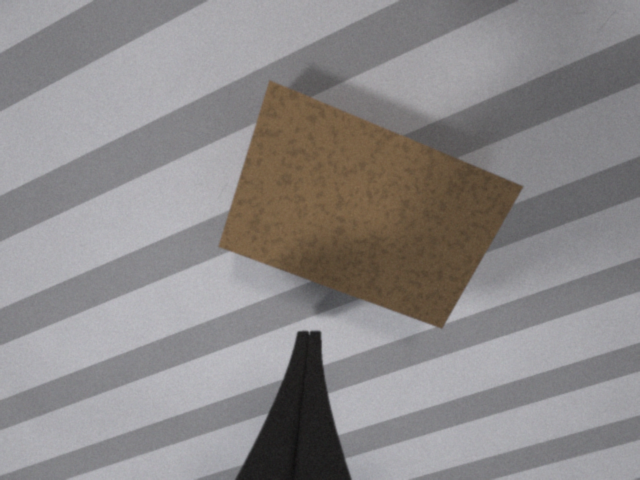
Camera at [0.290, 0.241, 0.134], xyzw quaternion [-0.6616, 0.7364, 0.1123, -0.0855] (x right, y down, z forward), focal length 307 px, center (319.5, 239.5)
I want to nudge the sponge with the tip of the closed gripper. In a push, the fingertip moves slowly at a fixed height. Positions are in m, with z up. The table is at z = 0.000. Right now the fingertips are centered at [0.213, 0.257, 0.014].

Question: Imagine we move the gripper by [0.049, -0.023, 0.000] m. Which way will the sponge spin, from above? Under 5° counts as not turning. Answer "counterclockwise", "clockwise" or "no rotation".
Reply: no rotation
